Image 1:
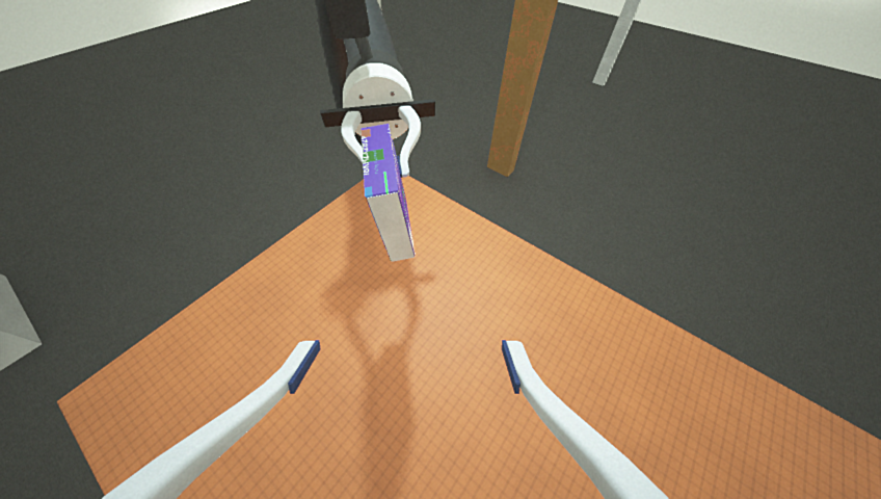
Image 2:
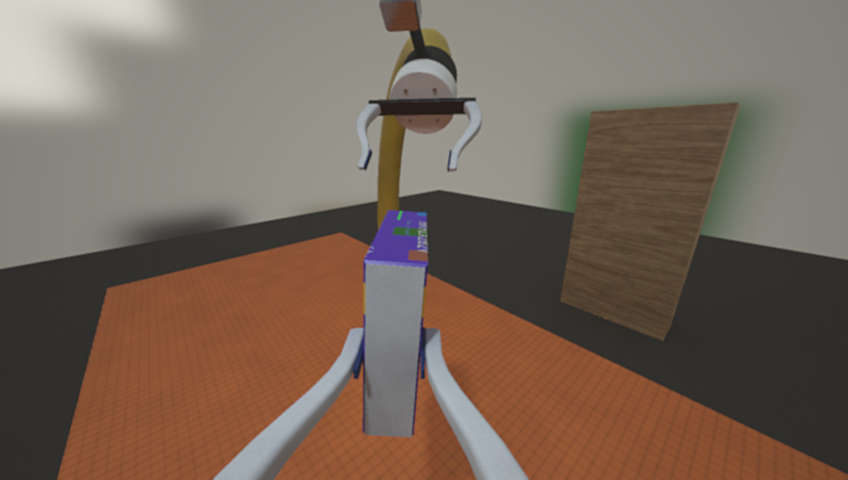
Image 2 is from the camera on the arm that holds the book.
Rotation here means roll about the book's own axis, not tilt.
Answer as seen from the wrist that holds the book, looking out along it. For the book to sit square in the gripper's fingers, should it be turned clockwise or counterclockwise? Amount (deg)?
4.1 deg counterclockwise

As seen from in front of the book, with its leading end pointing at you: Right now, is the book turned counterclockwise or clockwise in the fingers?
counterclockwise

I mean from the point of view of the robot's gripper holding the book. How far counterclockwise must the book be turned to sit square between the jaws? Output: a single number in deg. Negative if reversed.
+4.1
